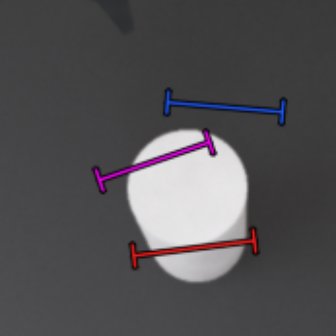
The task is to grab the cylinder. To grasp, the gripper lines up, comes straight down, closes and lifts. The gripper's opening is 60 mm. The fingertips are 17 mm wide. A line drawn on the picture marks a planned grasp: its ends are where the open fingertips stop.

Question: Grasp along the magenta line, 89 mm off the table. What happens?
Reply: A finger hits the cylinder on the way in.
